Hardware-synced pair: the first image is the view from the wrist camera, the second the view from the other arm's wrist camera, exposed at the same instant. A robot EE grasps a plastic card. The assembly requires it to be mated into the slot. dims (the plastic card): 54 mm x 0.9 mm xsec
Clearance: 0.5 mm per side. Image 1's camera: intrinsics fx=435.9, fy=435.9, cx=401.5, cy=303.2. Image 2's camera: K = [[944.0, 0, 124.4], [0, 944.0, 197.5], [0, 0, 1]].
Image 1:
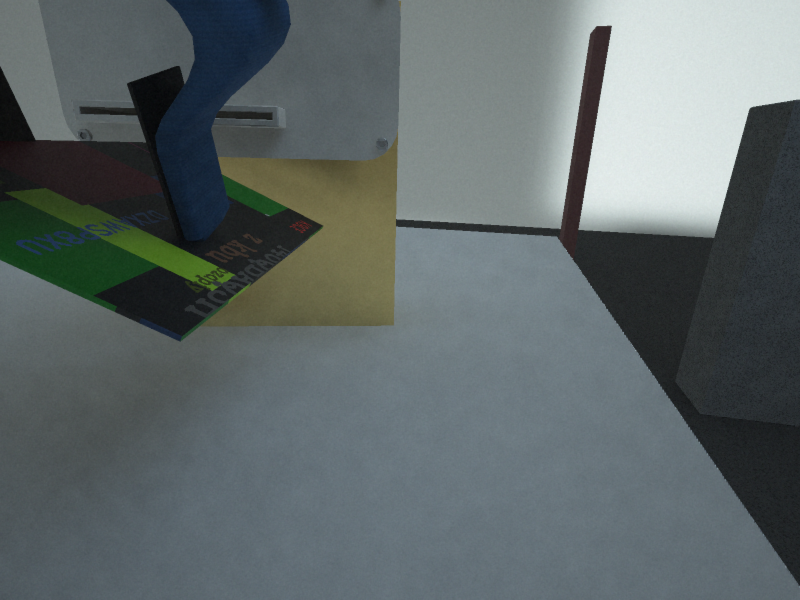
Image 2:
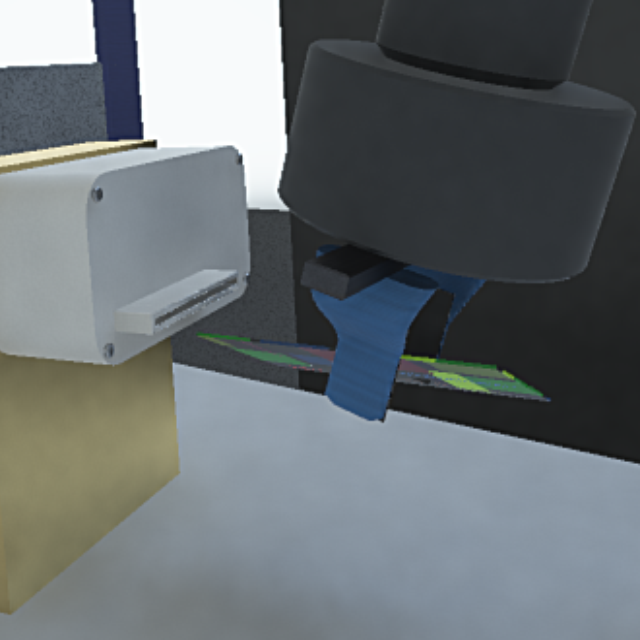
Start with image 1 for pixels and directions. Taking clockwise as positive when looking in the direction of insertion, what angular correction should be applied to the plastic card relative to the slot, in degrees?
-26°
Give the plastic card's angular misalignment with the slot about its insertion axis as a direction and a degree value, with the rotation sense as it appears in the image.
clockwise 26 deg
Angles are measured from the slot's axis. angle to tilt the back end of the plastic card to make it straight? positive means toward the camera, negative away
+7°
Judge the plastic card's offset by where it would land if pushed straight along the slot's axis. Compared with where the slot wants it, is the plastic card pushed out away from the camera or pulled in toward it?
Pulled in
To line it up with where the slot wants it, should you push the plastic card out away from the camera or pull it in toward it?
Push out
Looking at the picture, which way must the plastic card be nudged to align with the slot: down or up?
Up
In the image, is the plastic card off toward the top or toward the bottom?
Bottom
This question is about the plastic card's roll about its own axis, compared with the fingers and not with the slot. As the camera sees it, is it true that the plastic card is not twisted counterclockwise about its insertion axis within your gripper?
Yes
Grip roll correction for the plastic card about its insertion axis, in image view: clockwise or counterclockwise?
counterclockwise
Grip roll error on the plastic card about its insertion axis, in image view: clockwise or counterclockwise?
clockwise
